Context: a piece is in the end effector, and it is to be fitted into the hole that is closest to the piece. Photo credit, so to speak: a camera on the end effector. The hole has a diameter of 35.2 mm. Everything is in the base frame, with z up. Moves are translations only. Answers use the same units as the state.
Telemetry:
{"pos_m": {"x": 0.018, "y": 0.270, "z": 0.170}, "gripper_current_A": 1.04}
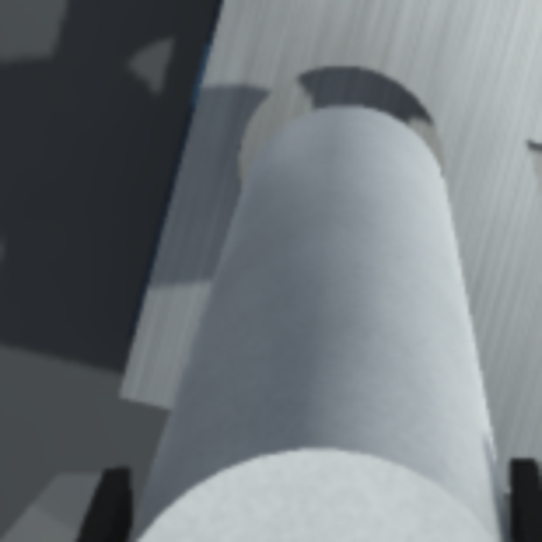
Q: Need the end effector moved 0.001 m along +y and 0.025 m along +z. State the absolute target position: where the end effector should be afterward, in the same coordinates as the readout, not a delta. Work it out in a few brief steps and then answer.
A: Now at {"x": 0.018, "y": 0.270, "z": 0.170}
Move by {"x": 0.000, "y": 0.001, "z": 0.025}
x: 0.018 + 0.000 = 0.018
y: 0.270 + 0.001 = 0.271
z: 0.170 + 0.025 = 0.195
Final answer: {"x": 0.018, "y": 0.271, "z": 0.195}
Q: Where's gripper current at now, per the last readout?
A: 1.04 A
